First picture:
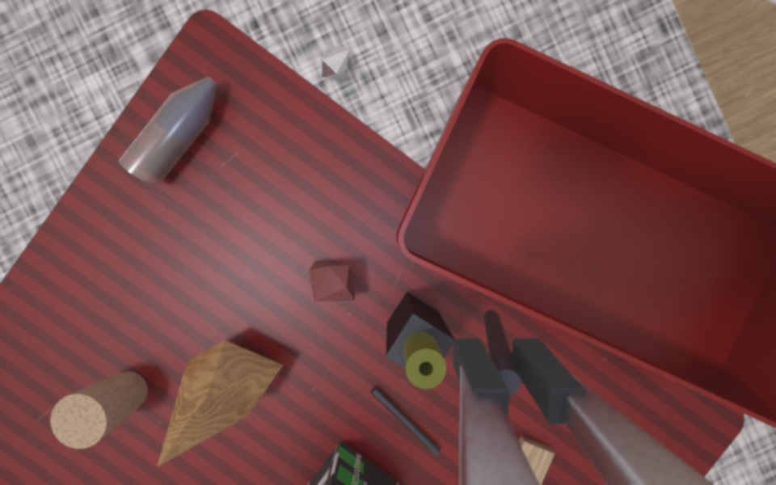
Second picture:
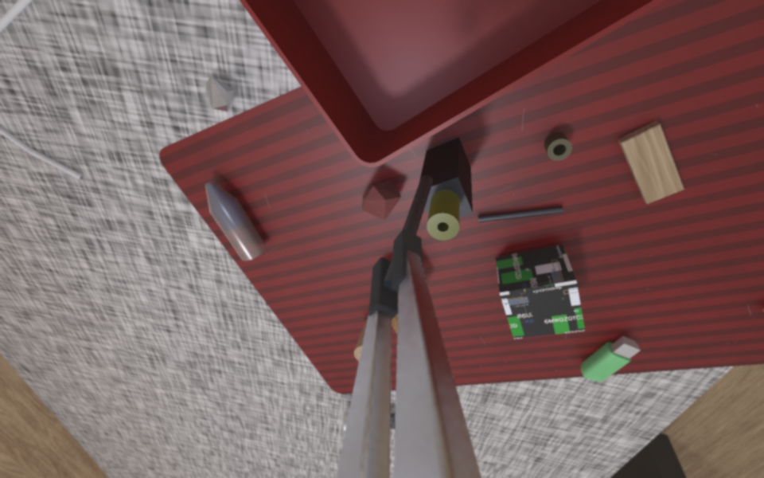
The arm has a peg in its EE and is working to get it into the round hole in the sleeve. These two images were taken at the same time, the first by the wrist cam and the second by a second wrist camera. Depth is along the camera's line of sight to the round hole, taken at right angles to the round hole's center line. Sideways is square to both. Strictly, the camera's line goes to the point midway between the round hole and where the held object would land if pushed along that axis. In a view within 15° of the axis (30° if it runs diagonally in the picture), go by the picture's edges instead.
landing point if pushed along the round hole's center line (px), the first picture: (482, 309)
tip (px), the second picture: (426, 180)
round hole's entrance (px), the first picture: (426, 368)
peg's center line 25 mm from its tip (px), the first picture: (496, 336)

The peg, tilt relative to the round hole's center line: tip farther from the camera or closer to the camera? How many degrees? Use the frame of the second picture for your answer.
10.8° closer

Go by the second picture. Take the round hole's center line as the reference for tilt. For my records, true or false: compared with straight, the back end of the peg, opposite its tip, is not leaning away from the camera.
False
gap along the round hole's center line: 13.5 mm

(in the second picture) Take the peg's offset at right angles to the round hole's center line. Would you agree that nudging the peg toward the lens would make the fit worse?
Yes

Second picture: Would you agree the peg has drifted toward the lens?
Yes
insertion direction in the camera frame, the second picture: [0.18, -0.57, 0.80]
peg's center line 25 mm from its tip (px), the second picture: (414, 217)
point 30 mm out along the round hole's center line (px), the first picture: (435, 403)
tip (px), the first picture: (491, 317)
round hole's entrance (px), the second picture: (442, 227)

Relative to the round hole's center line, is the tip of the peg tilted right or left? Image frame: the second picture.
right

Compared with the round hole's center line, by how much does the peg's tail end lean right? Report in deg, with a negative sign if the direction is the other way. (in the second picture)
-5.8
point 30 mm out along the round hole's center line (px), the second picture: (439, 263)

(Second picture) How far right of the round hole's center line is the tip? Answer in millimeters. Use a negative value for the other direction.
-10.3
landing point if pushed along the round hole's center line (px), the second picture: (429, 167)

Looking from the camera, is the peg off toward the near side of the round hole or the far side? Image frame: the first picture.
Near side

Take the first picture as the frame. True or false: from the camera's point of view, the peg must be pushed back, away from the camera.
True
